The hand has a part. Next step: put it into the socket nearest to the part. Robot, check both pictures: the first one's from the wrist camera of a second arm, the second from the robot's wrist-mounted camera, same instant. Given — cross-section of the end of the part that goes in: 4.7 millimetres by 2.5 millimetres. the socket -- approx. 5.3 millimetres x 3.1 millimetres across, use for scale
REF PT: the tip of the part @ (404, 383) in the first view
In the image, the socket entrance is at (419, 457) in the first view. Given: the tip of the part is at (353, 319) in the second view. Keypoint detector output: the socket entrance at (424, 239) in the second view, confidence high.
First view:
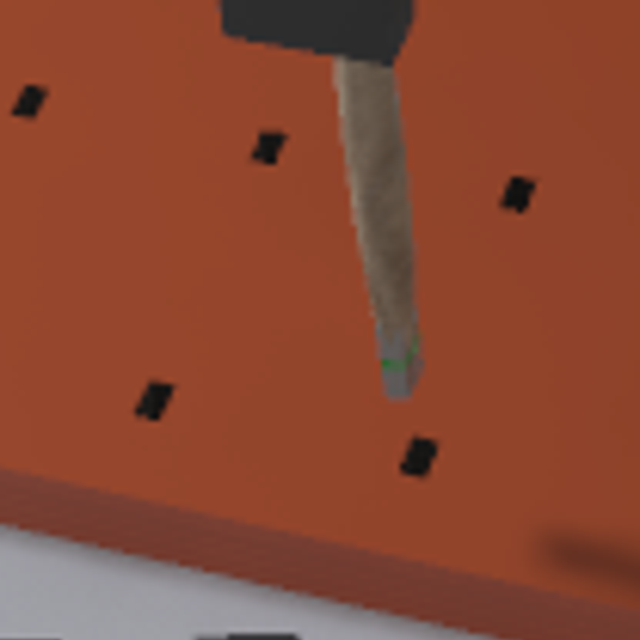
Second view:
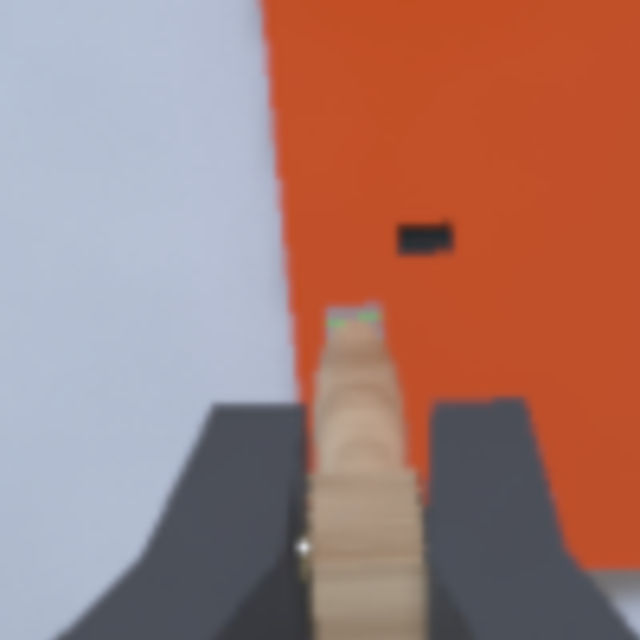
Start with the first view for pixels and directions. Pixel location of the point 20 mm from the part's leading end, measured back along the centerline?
(384, 221)

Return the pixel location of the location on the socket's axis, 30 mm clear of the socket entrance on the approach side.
(422, 253)

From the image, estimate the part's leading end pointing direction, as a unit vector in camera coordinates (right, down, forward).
[0.15, 0.60, 0.78]

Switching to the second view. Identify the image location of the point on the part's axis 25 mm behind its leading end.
(358, 411)

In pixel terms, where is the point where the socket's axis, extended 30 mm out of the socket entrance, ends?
(417, 375)

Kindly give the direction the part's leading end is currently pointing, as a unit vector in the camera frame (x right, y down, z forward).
[-0.06, -0.38, 0.92]

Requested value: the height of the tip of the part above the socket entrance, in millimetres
17.9

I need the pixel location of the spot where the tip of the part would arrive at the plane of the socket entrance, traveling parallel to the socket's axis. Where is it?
(362, 242)

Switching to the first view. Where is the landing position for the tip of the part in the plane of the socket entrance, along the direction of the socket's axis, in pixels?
(404, 498)

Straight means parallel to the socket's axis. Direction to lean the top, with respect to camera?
Toward the camera.

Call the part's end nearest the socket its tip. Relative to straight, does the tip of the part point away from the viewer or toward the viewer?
toward

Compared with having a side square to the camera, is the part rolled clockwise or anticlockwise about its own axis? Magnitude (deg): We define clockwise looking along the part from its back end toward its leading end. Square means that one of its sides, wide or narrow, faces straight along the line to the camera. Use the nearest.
Can't tell exactly from this view: probably between 51 deg clockwise and 9 deg clockwise. I'd look again from closer, or from another side.

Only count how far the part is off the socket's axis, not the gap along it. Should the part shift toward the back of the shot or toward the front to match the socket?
Toward the back

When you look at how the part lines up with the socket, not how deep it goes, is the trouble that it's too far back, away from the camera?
No

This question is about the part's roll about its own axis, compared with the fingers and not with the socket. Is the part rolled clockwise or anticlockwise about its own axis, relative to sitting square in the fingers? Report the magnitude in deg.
Hard to tell from this view: somewhere between 11 deg clockwise and 21 deg anticlockwise. A closer look or another angle would help.

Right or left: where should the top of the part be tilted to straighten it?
right

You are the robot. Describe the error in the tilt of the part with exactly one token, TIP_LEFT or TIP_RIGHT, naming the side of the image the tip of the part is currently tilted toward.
TIP_RIGHT

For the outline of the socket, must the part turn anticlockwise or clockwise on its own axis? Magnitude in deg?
Hard to tell from this view: probably between 22 deg clockwise and 10 deg anticlockwise. I'd look again from closer, or from another side.
